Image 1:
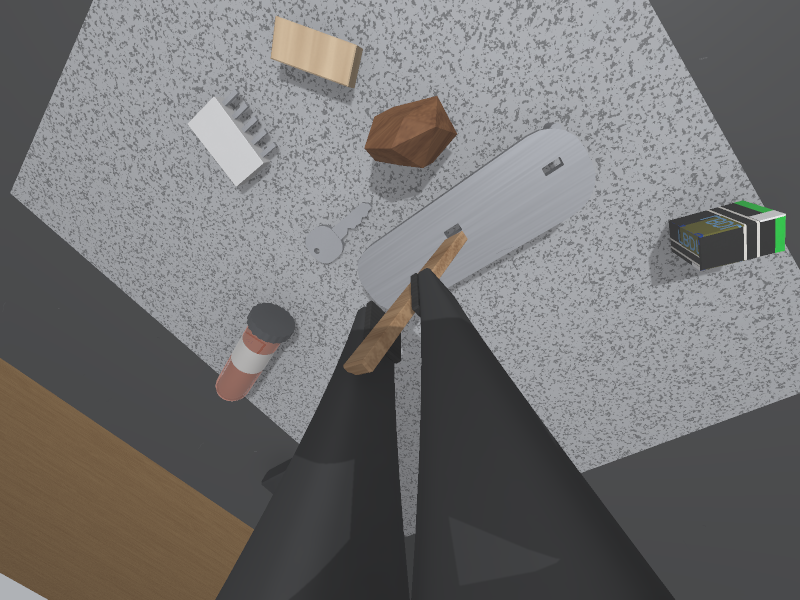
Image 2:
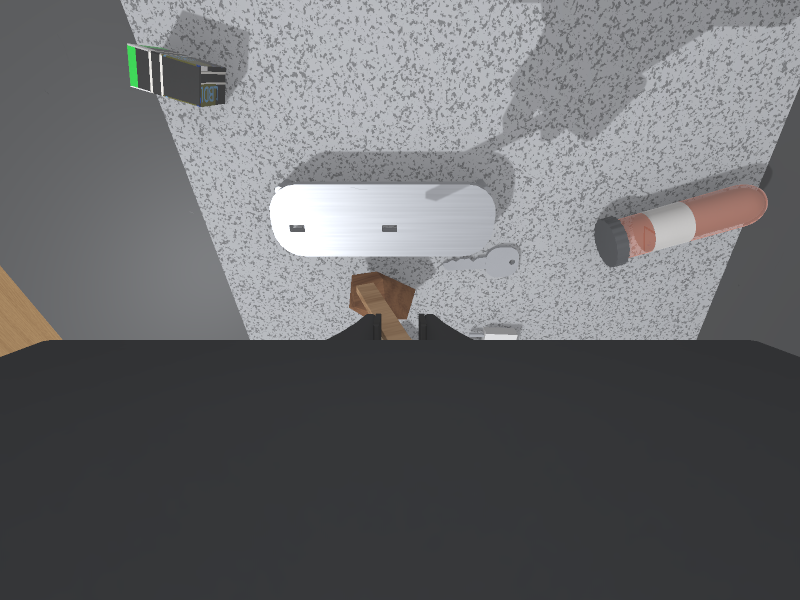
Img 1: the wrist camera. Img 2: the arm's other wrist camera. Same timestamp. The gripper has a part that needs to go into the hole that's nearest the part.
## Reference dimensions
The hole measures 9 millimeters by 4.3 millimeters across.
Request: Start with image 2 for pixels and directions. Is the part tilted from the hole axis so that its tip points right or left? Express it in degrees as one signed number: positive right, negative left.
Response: -21
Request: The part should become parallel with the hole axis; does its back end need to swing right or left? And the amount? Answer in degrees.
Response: Left, 21 degrees
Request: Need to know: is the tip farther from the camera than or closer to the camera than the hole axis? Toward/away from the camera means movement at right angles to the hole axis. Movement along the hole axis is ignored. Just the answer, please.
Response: Farther
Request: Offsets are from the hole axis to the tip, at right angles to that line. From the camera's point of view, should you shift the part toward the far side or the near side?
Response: The near side
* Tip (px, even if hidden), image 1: (456, 239)
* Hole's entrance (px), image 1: (452, 231)
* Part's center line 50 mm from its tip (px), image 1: (393, 321)
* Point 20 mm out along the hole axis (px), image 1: (450, 242)
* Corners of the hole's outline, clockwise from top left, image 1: (443, 232), (457, 223), (462, 229), (448, 239)
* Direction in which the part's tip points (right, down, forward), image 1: [0.46, -0.57, 0.68]
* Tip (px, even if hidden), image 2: (364, 287)
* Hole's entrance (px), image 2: (389, 228)
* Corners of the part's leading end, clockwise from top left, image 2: (356, 285), (372, 282), (372, 288), (357, 291)
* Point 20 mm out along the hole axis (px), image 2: (388, 241)
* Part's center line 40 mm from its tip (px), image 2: (394, 335)
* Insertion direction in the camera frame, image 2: [0.00, -0.52, 0.86]
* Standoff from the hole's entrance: 55.9 mm
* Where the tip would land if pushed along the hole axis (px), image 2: (372, 241)
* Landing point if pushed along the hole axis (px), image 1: (461, 206)
